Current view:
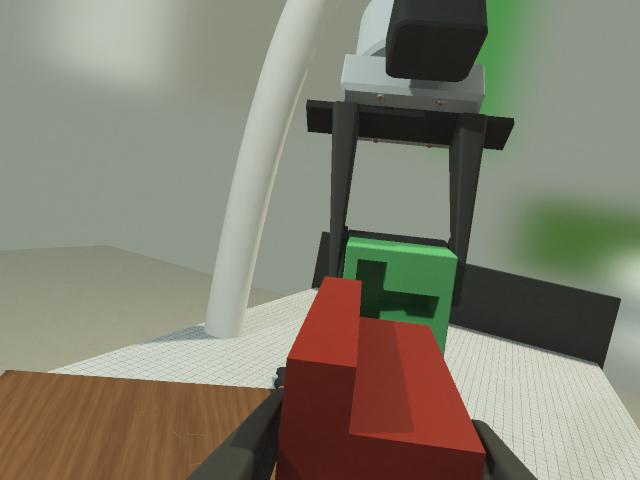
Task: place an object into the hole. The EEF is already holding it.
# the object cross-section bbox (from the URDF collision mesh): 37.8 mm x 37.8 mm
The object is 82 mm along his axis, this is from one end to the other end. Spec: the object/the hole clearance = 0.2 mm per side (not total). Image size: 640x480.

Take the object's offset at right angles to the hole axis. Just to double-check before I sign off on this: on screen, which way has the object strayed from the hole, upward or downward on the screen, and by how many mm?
Upward, 2.3 mm

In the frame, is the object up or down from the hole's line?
It's up from the line in the frame.

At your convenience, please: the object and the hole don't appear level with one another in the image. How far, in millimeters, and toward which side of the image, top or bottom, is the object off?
Toward the top, 2.3 mm

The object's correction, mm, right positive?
10.3 mm

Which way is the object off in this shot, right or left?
It's off to the left.
